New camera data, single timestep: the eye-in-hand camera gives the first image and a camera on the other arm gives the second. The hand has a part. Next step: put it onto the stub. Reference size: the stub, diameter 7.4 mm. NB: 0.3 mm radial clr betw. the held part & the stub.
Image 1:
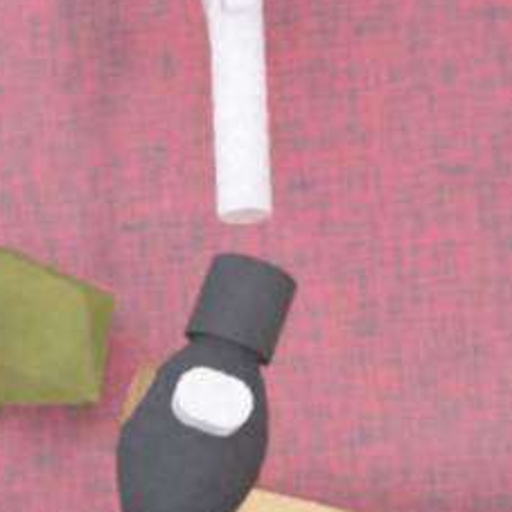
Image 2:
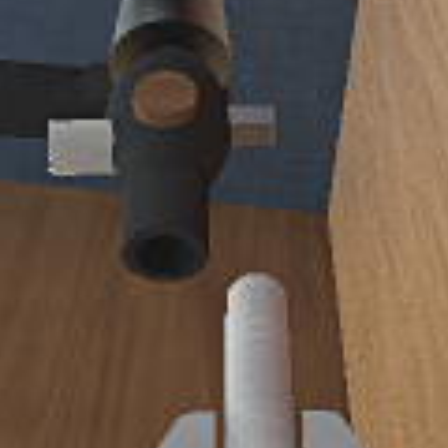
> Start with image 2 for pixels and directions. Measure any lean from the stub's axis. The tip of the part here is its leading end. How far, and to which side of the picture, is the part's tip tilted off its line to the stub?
2° to the right
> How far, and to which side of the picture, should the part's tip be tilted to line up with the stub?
2° to the left
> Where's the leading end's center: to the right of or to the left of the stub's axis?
Left
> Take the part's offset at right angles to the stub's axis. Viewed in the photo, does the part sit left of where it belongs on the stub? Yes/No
Yes
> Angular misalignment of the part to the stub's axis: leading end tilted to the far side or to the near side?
Far side
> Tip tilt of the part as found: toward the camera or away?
As found, the tip is tilted 22° away from the camera.
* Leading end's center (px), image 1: (255, 271)
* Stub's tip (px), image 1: (244, 215)
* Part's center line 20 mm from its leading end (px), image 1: (203, 414)
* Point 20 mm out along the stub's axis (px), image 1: (250, 355)
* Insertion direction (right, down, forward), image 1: [-0.03, -0.99, 0.13]
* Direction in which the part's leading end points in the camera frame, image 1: [0.35, -0.93, 0.13]
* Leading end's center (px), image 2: (164, 255)
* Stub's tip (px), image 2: (256, 300)
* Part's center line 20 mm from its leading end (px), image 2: (168, 147)
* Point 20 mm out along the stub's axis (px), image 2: (255, 226)
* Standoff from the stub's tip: 11.1 mm
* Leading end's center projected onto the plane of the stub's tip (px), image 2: (160, 298)
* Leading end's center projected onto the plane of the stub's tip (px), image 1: (251, 188)
